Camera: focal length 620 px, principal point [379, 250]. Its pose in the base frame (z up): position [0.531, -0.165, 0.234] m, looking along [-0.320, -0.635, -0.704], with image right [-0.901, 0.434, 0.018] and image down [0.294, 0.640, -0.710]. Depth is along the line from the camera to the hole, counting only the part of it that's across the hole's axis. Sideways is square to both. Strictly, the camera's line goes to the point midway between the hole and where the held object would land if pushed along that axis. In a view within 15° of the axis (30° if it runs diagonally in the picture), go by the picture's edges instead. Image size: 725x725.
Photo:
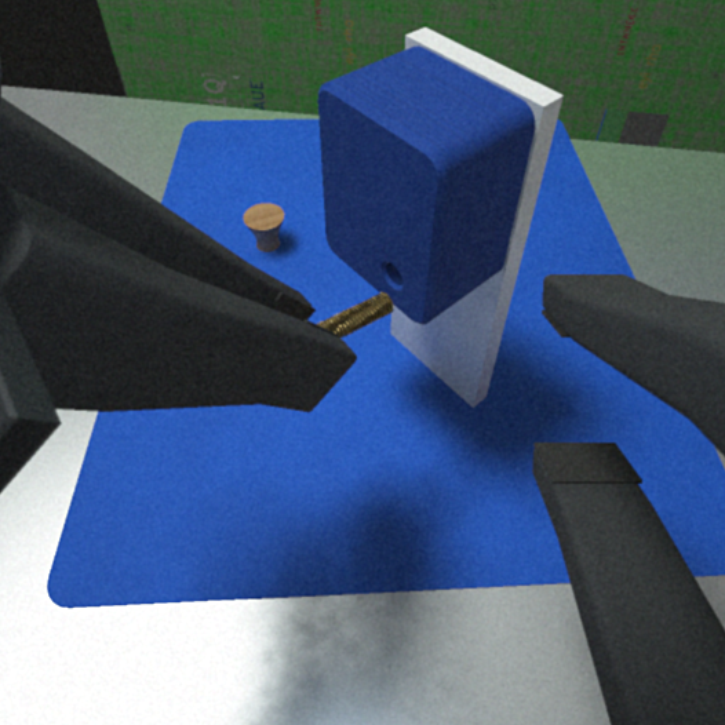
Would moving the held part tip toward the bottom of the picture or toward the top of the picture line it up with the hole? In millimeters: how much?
Up, 7 mm
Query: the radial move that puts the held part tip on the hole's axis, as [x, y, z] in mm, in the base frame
[2.2, -7.8, -0.3]
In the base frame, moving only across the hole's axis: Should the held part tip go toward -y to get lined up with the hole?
Yes
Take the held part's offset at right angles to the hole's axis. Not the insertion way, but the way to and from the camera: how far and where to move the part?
5 mm farther from the camera
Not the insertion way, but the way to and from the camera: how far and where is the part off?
5 mm too close to the camera
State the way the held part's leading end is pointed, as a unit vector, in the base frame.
[-0.97, -0.20, -0.10]
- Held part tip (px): [387, 302]
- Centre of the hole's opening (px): [392, 275]
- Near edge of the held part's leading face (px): [391, 299]
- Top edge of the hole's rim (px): [385, 265]
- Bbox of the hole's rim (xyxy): [383, 264, 401, 287]
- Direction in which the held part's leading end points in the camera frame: [0.79, -0.35, 0.51]
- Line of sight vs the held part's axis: 61 degrees
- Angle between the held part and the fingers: 50 degrees
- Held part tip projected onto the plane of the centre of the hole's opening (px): [408, 288]
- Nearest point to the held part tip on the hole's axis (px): [371, 289]
